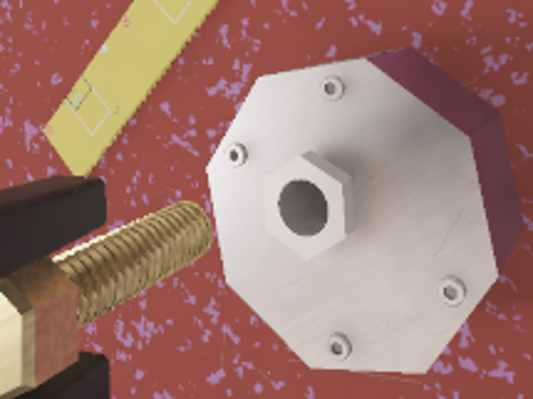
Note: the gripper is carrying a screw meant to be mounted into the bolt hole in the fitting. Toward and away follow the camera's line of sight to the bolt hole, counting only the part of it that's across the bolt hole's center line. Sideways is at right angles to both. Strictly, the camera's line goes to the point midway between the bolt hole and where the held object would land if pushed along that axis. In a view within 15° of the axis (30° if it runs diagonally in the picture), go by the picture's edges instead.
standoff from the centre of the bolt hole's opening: 20 mm
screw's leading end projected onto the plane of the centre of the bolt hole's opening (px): (245, 200)
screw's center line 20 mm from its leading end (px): (119, 265)
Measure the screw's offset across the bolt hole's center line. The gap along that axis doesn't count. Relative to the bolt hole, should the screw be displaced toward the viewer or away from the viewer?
Toward the viewer
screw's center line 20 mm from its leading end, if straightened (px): (119, 265)
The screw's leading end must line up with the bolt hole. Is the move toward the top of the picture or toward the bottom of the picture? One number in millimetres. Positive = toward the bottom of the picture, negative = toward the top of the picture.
8
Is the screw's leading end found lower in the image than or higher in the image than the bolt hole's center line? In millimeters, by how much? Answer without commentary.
8 mm higher
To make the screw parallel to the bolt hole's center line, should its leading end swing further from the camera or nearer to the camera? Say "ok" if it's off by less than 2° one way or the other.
ok
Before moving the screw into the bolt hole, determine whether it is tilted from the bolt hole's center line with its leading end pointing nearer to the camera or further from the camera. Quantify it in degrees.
0.0°
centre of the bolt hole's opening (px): (302, 207)
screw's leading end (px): (190, 228)
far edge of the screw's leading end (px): (171, 239)
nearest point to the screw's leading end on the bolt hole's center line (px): (252, 239)
